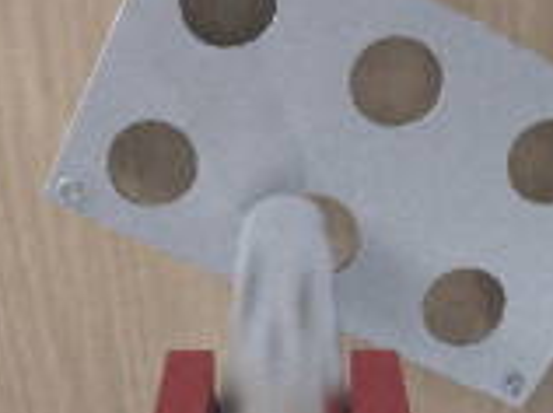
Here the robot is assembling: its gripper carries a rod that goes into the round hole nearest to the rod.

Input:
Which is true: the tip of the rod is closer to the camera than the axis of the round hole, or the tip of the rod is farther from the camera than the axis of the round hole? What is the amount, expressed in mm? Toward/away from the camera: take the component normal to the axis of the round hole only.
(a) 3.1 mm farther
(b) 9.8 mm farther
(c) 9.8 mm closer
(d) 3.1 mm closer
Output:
d

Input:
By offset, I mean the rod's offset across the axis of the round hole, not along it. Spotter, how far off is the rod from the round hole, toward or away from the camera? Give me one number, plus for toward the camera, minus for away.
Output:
+3.1 mm
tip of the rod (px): [286, 237]
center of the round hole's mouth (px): [314, 237]
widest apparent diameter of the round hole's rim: 91 px
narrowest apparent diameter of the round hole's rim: 84 px
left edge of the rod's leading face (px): [241, 238]
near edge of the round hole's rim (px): [312, 194]
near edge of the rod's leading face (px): [284, 194]
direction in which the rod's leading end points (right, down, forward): [0.01, -0.43, 0.90]
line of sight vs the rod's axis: 21°
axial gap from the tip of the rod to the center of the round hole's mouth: 7.2 mm
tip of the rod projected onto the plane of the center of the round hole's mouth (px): [286, 226]
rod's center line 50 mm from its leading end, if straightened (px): [286, 333]
